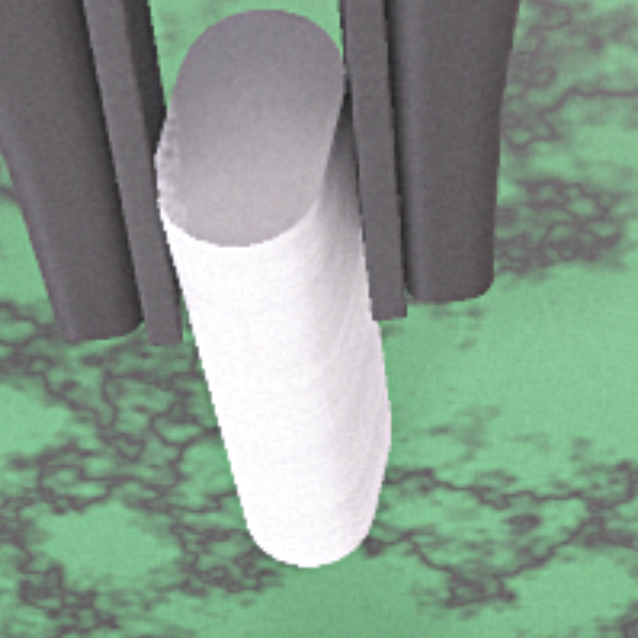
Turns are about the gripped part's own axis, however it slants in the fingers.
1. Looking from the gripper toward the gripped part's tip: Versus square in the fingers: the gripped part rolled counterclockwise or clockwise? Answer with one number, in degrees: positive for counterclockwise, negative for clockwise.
-18
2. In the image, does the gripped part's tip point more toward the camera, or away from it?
Away
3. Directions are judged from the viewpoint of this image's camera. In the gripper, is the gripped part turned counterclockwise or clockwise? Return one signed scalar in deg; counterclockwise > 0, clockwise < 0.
-18
